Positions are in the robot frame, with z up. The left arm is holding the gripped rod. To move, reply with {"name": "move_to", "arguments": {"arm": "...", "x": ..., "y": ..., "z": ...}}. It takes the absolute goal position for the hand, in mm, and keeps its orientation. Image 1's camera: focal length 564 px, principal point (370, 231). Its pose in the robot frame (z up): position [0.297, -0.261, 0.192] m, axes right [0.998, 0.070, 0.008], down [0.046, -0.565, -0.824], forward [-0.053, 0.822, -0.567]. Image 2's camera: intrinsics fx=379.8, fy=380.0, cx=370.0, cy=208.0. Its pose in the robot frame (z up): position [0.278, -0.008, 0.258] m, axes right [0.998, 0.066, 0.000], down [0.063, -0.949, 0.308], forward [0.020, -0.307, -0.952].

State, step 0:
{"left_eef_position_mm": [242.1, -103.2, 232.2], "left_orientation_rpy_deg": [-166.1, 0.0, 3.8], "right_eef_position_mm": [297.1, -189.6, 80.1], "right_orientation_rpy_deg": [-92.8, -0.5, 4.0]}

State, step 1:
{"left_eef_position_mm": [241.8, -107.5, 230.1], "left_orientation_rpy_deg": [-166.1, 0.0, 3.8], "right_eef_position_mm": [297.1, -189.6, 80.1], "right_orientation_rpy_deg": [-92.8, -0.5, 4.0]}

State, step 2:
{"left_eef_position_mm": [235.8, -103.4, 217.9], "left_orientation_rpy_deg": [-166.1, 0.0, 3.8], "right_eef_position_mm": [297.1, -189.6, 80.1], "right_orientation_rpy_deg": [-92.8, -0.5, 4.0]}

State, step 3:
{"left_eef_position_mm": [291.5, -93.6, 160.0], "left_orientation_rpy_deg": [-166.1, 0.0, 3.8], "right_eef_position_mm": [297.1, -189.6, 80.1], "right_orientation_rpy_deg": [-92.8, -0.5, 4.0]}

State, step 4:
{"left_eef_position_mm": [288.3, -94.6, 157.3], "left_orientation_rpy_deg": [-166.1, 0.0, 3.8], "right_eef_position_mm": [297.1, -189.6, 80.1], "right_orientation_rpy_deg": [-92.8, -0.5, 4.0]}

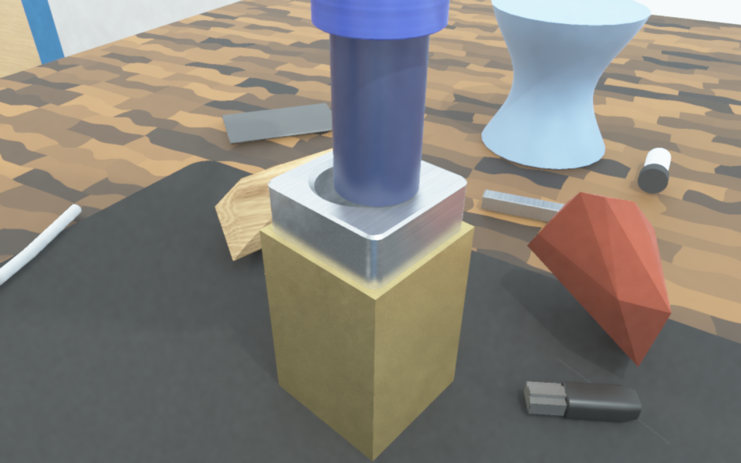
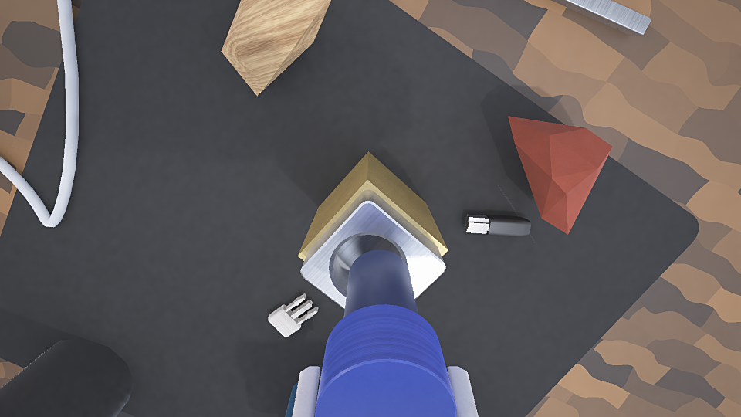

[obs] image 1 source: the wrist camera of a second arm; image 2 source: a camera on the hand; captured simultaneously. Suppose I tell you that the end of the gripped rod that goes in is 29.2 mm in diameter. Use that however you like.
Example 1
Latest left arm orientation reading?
[-166.1, 0.0, 3.8]
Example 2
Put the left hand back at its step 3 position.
{"name": "move_to", "arguments": {"arm": "left", "x": 291.5, "y": -93.6, "z": 160.0}}
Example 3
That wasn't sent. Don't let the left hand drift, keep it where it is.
{"name": "move_to", "arguments": {"arm": "left", "x": 288.3, "y": -94.6, "z": 157.3}}
